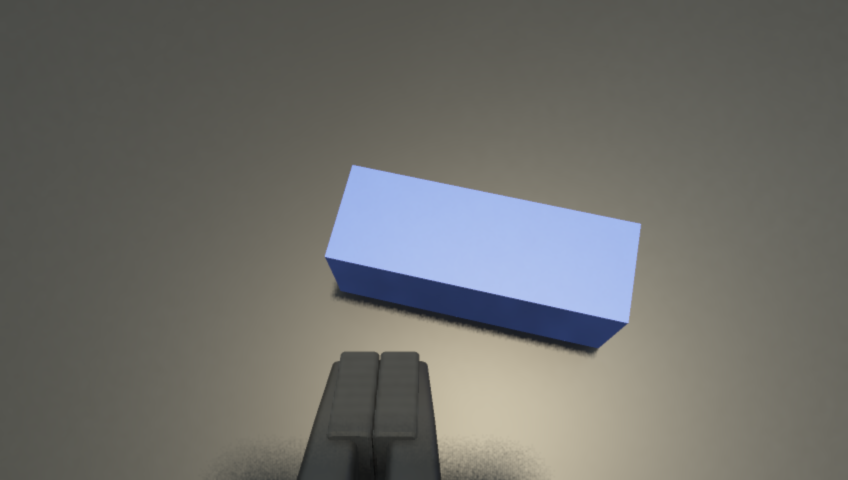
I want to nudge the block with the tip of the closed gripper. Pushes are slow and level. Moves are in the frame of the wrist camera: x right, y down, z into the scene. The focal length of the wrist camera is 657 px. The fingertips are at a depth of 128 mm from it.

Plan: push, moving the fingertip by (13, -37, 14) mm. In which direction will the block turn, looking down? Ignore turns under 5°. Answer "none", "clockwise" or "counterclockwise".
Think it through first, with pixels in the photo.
The push goes from (381, 378) to (446, 191).
In the photo, it goes mostly up.
The center of mass is at (479, 259).
The push's line passes left of the center of mass.
Pushing up, left of the center of mass, turns it clockwise.
Answer: clockwise

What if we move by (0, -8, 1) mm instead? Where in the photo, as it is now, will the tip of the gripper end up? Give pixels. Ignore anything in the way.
(381, 335)
